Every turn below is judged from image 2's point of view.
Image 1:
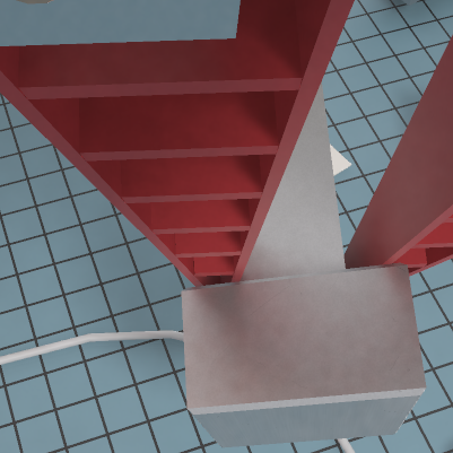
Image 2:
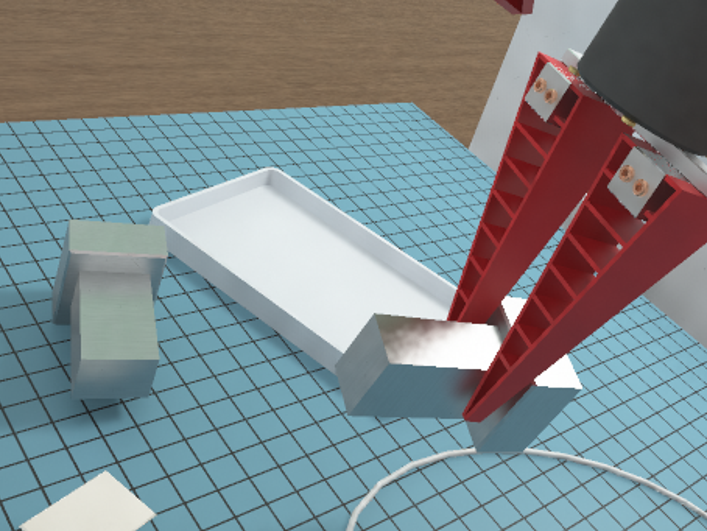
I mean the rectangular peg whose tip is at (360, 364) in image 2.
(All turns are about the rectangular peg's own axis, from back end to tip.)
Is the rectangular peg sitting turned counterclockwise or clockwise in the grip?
clockwise

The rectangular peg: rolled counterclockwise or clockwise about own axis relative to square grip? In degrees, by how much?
11 degrees clockwise
